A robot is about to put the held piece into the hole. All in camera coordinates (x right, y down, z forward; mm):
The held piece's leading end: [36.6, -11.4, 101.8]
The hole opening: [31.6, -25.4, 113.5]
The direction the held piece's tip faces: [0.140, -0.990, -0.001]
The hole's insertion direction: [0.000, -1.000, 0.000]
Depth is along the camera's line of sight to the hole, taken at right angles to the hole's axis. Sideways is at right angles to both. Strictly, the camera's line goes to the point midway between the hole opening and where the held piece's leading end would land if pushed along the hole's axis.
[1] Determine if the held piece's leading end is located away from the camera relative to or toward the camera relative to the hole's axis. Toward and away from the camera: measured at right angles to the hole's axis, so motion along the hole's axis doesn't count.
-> toward
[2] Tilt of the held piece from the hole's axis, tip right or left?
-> right
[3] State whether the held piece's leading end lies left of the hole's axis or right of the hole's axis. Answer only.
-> right
